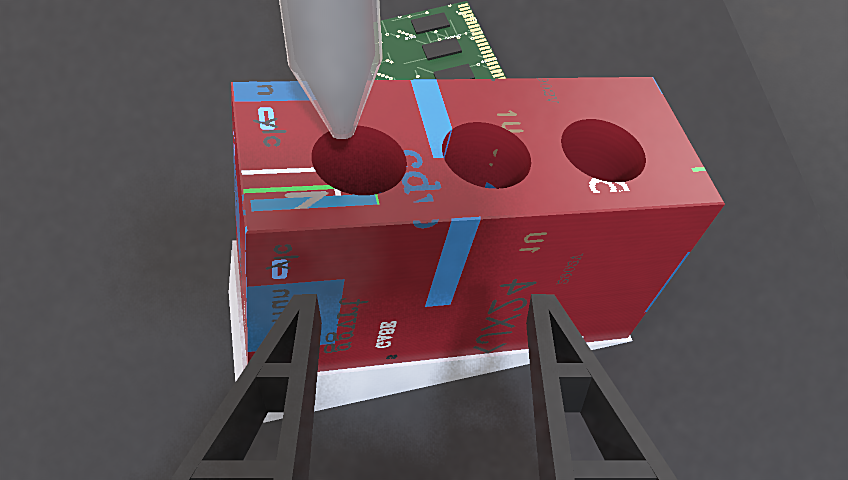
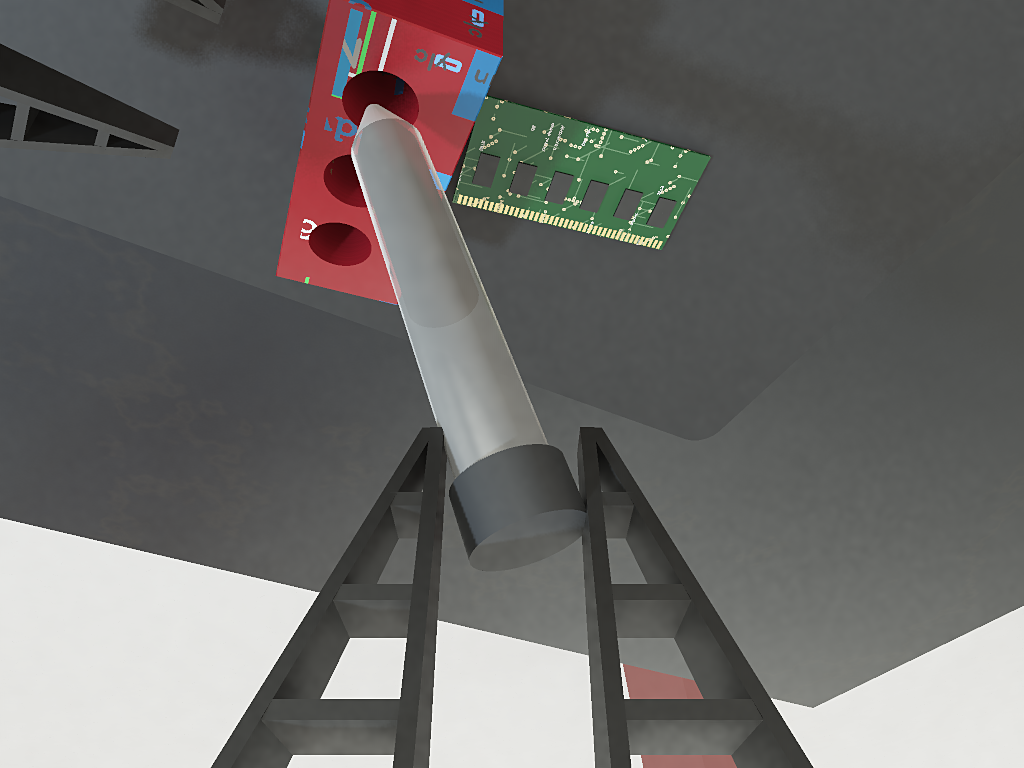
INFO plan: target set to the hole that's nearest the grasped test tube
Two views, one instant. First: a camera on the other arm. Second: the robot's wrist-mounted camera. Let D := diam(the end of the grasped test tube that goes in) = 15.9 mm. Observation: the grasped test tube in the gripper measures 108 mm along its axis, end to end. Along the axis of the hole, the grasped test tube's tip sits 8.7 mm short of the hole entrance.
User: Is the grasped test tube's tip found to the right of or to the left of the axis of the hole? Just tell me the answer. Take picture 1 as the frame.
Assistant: left
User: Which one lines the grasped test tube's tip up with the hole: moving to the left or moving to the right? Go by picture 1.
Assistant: right
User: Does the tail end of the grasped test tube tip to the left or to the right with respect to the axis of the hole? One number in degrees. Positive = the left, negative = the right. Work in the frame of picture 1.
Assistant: 11
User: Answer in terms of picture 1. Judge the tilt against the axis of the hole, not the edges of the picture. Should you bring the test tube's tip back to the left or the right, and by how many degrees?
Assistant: The left, 11°
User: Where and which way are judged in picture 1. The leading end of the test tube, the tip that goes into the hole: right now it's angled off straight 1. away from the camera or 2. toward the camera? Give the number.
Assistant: 2
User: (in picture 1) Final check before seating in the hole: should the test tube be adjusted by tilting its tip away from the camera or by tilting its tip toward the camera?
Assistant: It should be adjusted by tilting its tip 15° away from the camera.
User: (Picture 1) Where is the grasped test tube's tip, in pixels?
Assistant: (343, 133)
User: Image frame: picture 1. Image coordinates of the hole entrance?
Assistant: (359, 159)
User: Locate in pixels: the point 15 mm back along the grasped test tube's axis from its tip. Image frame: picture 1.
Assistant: (335, 54)
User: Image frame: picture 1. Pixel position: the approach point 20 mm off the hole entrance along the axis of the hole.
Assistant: (371, 78)
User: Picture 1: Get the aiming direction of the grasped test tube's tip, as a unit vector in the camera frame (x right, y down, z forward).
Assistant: [0.03, 0.80, 0.60]
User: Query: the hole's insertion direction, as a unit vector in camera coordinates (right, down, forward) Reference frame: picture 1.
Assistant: [-0.17, 0.61, 0.78]
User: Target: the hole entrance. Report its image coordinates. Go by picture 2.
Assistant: (380, 104)
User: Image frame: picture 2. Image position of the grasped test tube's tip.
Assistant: (373, 111)
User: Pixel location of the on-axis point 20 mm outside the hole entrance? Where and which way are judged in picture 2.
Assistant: (371, 160)
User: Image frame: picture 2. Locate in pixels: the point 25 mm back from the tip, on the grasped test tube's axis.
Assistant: (399, 182)
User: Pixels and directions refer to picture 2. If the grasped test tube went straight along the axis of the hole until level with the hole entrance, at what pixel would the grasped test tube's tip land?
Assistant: (377, 88)
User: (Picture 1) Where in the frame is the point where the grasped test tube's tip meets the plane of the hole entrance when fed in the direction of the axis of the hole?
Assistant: (339, 166)
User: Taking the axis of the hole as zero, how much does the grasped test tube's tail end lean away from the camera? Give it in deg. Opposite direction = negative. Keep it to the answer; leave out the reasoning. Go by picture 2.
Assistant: -6
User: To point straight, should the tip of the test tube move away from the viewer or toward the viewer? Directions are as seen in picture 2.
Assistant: toward
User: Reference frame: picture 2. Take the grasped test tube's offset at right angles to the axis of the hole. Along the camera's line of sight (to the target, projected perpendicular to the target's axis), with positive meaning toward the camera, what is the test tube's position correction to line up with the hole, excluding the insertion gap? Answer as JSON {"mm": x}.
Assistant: {"mm": -4}
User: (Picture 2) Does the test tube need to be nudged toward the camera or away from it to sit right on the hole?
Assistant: Away from it
